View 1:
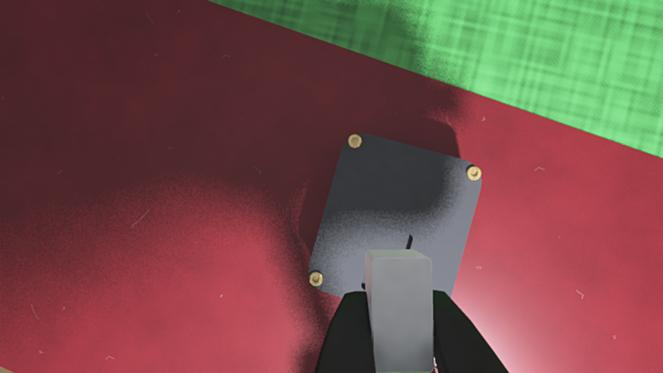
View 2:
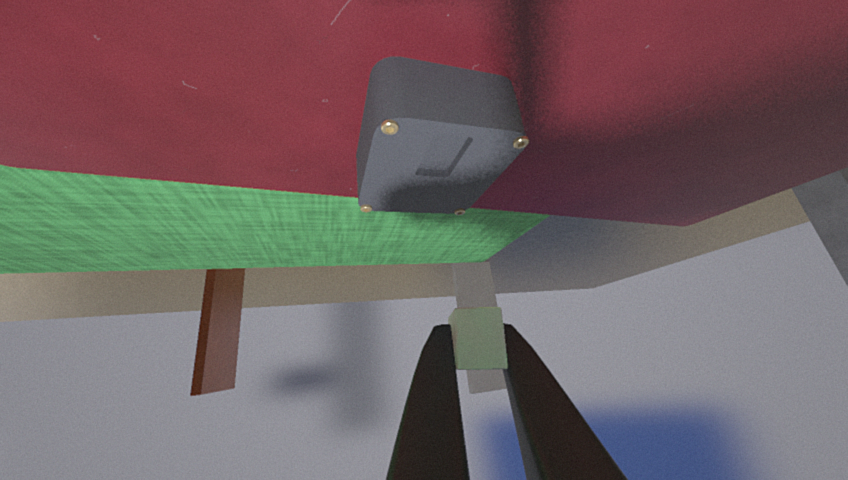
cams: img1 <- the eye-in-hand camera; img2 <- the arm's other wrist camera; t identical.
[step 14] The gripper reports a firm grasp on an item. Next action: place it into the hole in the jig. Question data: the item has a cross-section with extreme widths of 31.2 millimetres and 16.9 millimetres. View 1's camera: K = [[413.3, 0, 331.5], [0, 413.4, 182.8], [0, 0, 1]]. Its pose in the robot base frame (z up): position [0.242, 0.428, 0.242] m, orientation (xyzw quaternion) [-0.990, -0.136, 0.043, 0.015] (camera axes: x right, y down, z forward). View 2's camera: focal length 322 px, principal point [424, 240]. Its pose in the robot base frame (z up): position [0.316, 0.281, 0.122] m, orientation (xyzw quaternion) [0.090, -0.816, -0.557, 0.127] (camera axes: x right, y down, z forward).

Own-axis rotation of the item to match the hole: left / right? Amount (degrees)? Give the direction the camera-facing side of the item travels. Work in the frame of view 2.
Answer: Right, 16.4°
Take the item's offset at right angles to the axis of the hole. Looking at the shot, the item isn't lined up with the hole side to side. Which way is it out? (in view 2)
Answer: Right
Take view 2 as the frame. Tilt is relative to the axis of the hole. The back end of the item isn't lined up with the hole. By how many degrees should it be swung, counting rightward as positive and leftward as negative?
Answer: +4.9°
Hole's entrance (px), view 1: [387, 262]
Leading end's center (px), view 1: [391, 298]
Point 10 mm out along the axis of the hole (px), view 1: [388, 265]
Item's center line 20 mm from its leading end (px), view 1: [402, 314]
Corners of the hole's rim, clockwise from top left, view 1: [377, 225], [413, 235], [396, 299], [360, 288]
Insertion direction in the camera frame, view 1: [0.08, 0.04, 1.00]
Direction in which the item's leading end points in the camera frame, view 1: [0.00, 0.05, 1.00]
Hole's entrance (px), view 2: [442, 157]
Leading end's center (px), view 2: [471, 312]
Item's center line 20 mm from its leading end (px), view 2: [475, 366]
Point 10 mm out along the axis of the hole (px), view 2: [444, 175]
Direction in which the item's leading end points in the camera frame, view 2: [-0.02, -0.94, 0.34]
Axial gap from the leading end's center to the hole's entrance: 73.6 mm
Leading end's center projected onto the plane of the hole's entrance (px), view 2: [447, 156]
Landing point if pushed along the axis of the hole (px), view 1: [382, 263]
